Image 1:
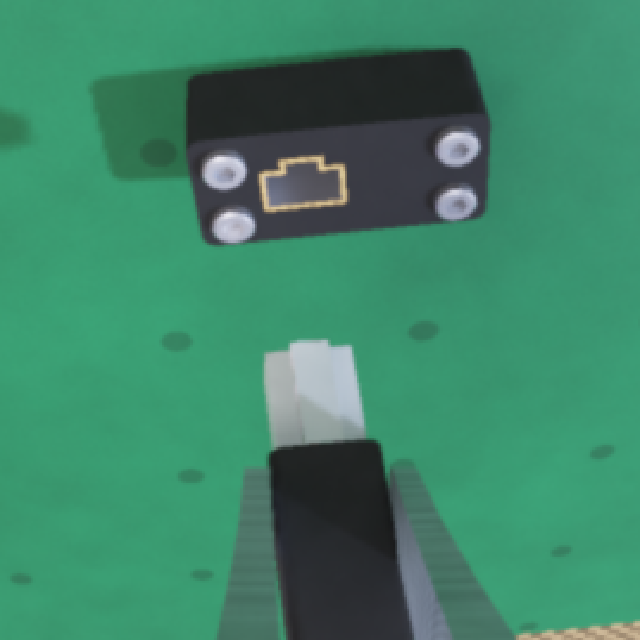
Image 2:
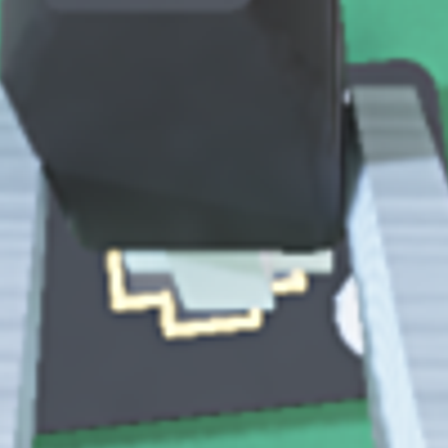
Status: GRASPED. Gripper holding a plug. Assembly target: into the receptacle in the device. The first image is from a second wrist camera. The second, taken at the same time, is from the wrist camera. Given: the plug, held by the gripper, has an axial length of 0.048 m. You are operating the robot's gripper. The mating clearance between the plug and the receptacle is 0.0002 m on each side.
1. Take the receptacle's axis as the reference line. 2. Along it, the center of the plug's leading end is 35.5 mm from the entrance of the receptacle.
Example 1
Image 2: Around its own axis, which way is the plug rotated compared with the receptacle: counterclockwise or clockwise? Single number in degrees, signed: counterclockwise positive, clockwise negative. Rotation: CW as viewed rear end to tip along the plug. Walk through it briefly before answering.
Across its tip, its midline runs from (131, 215) to (332, 215)
Matched to the receptacle, that would run from (131, 227) to (331, 203)
So it's rolled about 7° clockwise
So: -7
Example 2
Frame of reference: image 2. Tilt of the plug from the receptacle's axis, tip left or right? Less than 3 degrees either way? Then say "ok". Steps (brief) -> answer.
Tip at (231, 215)
30 mm back along its center line: (186, 54)
If it were straight, that would be at (227, 166)
The difference has a component of 40.6 px left
At about 20.88 px/mm, that's 40.6 / 20.88 = 1.9 mm
Its rear end leans asin(1.9 / 30) = 4° that way, so its tip points right
So: Right
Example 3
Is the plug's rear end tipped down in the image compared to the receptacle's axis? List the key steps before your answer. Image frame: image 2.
Tip at (231, 215)
30 mm back along its center line: (186, 54)
If it were straight, that would be at (227, 166)
The difference has a component of 113.5 px up in the image
At about 20.79 px/mm, that's 113.5 / 20.79 = 5.5 mm
Its rear end leans asin(5.5 / 30) = 11° that way, so its tip points down in the image
So: No
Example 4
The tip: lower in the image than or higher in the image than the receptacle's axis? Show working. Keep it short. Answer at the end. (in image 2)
Tip at (231, 215), receptacle at (203, 239)
Gap along the axis ≈ 35.5 mm
Pushed straight in, it lands at (235, 254)
Its miss has a component of 15.4 px down in the image
Scale that way ≈ 14.48 px/mm
Offset = 15.4 / 14.48 = 1.1 mm
So: Lower
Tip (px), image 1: (306, 359)
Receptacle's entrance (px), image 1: (303, 188)
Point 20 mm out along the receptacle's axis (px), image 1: (313, 281)
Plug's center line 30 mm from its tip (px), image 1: (337, 569)
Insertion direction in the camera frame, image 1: [-0.06, -0.73, 0.68]
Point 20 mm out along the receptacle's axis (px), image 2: (197, 217)
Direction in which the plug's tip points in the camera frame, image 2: [0.10, 0.35, 0.93]
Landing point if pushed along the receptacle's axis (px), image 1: (289, 183)
